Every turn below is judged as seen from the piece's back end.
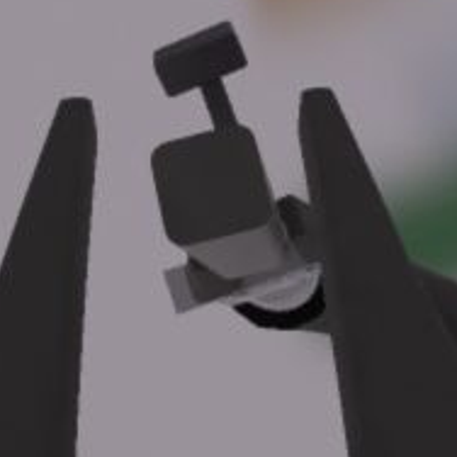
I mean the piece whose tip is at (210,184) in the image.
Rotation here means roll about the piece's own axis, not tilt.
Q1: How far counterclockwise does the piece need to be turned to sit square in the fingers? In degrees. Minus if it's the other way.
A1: -6
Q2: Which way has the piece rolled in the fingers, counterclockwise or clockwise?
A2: counterclockwise
